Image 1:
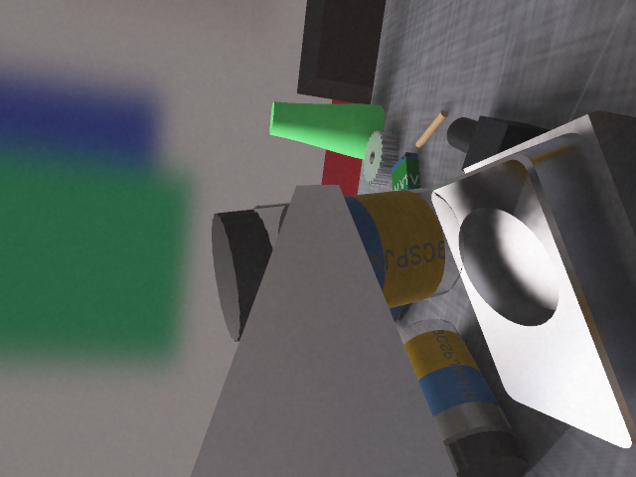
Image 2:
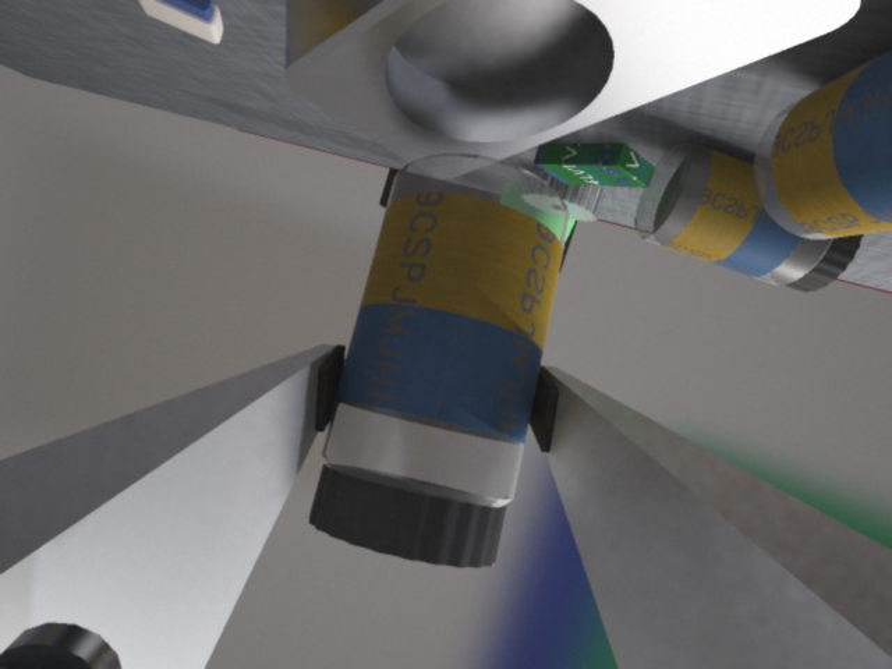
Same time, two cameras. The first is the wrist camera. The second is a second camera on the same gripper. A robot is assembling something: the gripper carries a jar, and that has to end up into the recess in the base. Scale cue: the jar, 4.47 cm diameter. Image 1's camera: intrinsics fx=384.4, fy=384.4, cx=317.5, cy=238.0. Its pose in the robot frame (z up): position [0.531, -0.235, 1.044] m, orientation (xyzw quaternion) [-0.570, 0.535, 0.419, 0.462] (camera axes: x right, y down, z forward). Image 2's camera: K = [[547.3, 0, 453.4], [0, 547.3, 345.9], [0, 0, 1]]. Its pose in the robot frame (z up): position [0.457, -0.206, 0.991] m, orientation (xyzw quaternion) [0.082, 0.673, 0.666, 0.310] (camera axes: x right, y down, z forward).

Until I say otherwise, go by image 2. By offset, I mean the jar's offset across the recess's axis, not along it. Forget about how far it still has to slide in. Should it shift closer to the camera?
Yes

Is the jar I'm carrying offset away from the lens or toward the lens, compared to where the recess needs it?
It's offset away from the lens.

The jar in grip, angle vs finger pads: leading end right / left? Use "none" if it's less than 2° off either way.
Right

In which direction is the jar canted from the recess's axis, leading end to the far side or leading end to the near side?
Far side

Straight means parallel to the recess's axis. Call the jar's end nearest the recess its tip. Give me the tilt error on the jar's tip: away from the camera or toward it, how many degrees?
Away from the camera, 2°
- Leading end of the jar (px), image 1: (427, 242)
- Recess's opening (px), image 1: (501, 267)
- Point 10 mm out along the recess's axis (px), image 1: (480, 277)
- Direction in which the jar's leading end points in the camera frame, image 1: [0.91, -0.13, 0.39]
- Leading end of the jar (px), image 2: (482, 199)
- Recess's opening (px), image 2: (498, 80)
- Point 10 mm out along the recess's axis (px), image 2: (500, 123)
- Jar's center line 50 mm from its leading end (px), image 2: (436, 391)
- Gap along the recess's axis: 14.8 mm
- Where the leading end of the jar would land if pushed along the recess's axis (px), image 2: (479, 145)
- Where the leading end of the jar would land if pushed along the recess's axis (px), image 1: (456, 229)

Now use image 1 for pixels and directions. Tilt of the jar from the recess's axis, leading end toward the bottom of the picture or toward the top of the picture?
Down

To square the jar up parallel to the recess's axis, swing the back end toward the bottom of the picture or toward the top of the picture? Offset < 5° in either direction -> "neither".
Down
